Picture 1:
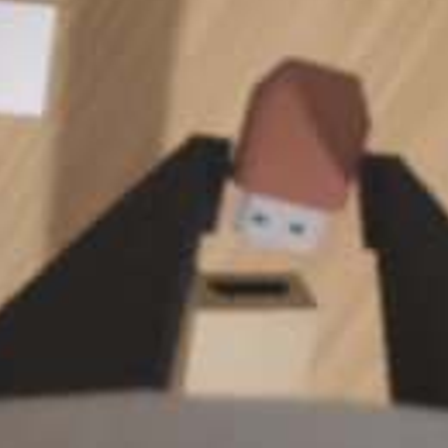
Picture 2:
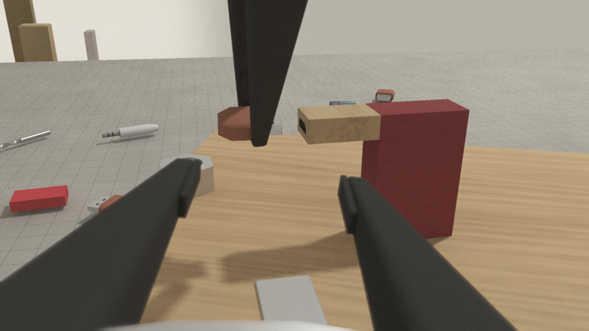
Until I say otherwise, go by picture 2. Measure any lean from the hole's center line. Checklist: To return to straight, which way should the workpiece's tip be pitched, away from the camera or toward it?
The tip should be pitched 5° away from the camera.
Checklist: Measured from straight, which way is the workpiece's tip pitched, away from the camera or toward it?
The tip is pitched 5° toward the camera.
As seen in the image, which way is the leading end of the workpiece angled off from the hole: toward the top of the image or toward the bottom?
bottom
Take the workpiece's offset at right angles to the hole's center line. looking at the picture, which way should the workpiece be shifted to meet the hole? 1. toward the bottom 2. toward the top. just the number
1
